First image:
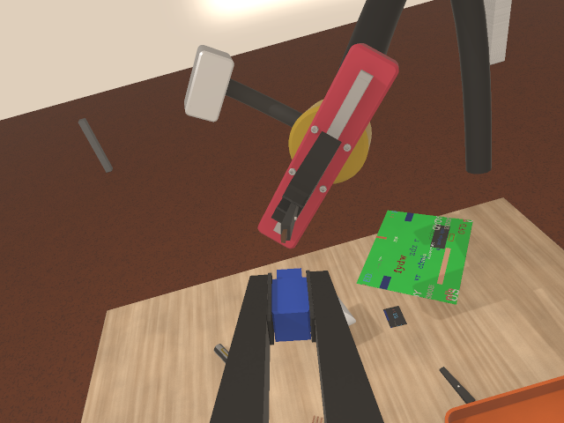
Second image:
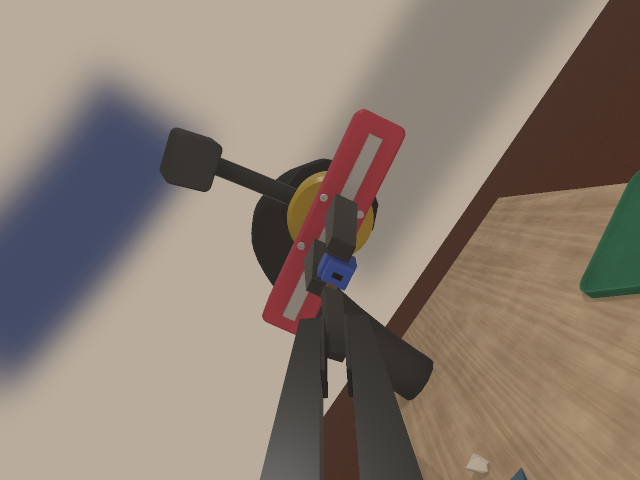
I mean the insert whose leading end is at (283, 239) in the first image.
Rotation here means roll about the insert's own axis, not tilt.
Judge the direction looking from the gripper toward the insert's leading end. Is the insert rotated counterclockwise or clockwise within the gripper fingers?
clockwise
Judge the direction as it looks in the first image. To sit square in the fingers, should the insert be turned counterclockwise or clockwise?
clockwise
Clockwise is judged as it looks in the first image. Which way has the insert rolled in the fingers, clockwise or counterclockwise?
counterclockwise
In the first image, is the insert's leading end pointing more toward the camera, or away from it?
toward
